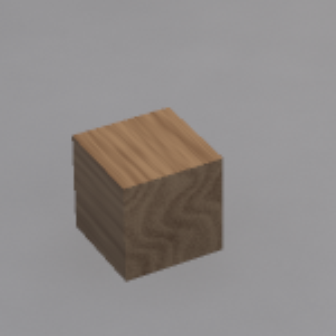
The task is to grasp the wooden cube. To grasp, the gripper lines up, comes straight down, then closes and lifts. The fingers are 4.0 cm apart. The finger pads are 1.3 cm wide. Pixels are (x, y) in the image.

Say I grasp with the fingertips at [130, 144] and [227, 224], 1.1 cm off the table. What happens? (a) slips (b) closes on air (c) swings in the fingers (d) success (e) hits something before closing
d
